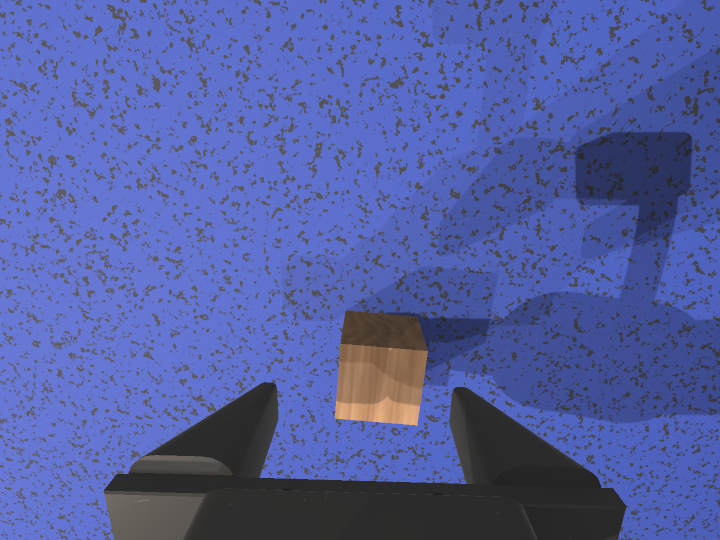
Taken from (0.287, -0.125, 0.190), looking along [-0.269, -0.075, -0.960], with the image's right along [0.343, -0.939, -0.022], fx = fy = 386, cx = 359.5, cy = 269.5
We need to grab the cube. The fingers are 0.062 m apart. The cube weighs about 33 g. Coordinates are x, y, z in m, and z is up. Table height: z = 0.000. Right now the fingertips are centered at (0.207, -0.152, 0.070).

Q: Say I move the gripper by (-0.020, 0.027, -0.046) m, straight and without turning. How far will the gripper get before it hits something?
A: About 0.040 m

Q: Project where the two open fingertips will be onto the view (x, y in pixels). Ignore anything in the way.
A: (233, 359) and (362, 362)

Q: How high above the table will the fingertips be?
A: 0.024 m

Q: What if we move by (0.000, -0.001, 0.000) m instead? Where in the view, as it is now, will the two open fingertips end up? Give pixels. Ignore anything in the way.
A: (280, 403) and (453, 407)

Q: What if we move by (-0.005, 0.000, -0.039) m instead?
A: (293, 360) and (428, 363)

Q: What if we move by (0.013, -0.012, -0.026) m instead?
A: (327, 348) and (476, 352)

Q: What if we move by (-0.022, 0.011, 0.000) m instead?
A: (232, 441) and (398, 446)

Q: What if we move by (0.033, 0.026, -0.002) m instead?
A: (234, 295) and (419, 299)

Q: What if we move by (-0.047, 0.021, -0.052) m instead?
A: (236, 402) and (356, 405)

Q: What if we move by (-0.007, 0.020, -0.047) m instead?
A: (256, 341) and (386, 344)

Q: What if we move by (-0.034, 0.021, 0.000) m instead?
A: (198, 458) and (361, 462)
